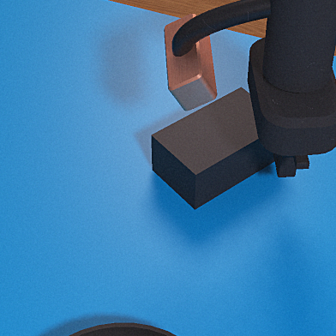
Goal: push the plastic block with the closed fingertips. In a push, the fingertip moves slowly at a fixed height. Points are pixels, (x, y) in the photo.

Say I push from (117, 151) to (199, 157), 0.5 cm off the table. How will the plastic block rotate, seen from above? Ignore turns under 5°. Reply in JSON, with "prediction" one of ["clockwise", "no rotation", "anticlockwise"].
{"prediction": "anticlockwise"}
